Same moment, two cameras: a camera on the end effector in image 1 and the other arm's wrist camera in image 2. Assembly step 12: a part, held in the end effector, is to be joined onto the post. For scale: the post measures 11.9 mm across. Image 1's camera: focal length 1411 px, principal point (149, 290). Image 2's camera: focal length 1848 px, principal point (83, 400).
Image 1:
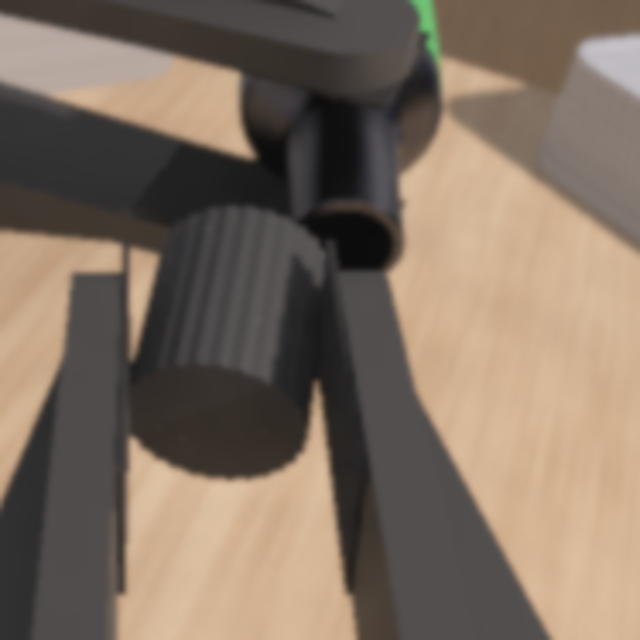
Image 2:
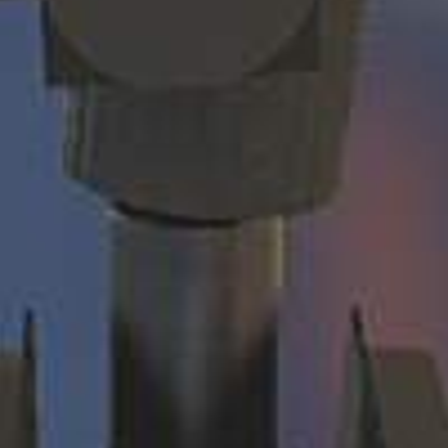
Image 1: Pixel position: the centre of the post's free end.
(346, 246)

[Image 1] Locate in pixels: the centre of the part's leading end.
(244, 268)

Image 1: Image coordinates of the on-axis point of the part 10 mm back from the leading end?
(229, 344)

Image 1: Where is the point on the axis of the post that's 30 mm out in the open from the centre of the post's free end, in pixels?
(356, 474)

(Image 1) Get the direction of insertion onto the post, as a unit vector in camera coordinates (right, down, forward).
[0.07, -0.67, 0.74]

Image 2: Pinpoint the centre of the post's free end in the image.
(194, 205)

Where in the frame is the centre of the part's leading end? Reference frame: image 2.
(199, 172)

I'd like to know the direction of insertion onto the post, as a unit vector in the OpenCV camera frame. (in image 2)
[0.01, 0.95, 0.32]

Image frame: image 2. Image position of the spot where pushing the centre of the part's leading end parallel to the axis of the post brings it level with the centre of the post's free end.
(198, 241)

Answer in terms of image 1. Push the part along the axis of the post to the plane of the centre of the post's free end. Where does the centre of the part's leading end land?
(245, 240)

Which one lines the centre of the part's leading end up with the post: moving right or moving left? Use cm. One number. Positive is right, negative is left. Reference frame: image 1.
1.0

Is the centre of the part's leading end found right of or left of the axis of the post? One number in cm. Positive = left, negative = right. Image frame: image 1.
1.0

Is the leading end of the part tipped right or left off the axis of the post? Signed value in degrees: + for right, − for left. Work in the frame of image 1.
7

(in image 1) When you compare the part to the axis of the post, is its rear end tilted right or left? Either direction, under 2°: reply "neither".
Left

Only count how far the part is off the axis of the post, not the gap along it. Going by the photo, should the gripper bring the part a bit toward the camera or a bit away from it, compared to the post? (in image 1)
A bit away from the camera, 1 mm.

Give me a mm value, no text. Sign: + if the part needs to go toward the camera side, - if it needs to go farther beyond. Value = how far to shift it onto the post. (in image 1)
-1

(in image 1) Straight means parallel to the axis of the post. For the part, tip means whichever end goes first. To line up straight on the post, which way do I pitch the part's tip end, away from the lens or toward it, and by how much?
Away from the lens, 5°

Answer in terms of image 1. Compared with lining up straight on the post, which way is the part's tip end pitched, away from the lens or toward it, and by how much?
Toward the lens, 5°
